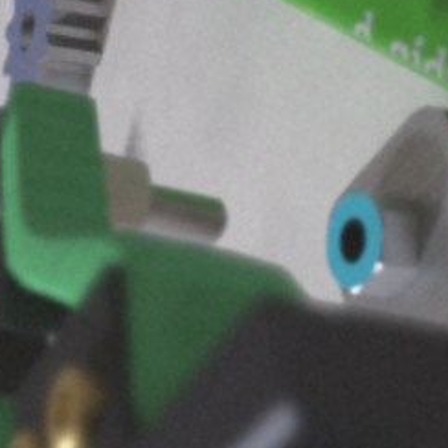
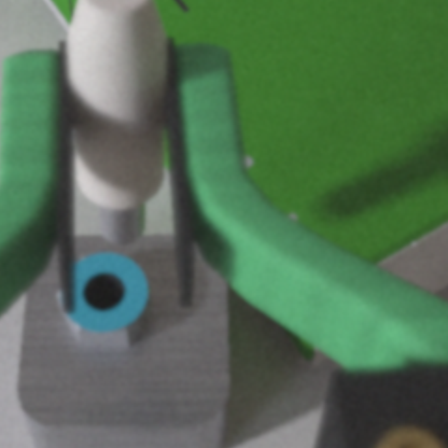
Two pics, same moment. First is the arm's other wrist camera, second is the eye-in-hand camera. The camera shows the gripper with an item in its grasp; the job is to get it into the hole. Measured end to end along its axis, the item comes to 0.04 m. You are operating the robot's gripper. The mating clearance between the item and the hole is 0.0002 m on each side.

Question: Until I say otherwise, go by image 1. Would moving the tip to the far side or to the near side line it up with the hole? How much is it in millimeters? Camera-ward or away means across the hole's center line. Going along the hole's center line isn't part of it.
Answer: 4.8 mm to the far side
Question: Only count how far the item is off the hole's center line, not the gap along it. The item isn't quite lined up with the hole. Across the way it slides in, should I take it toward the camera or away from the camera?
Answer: away
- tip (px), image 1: (219, 223)
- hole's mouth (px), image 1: (352, 240)
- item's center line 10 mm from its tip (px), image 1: (140, 205)
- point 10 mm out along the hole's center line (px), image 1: (282, 232)
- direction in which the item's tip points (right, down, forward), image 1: [0.93, 0.22, 0.31]
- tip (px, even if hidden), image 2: (122, 229)
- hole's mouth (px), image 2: (104, 291)
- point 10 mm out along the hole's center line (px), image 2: (98, 255)
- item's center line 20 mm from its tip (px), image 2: (119, 122)
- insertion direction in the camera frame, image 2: [0.03, 0.64, 0.77]
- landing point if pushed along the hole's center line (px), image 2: (132, 309)
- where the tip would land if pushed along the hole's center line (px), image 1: (376, 241)
